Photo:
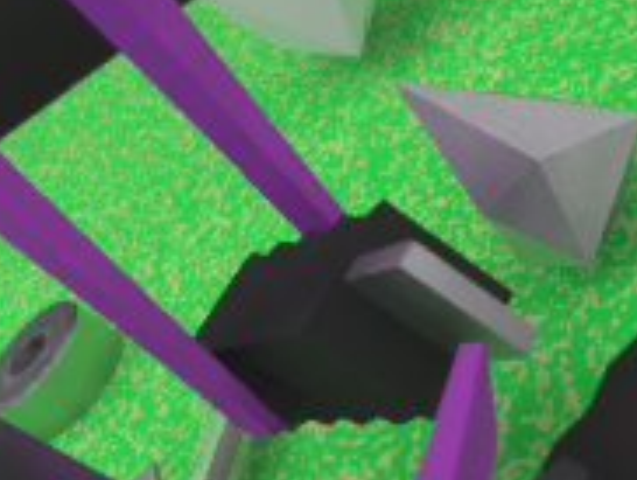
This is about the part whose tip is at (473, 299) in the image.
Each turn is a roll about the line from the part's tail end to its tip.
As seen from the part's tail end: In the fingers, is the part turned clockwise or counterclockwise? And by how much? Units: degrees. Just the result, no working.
12° clockwise
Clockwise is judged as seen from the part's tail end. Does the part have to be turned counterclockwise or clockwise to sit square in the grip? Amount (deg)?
12° counterclockwise
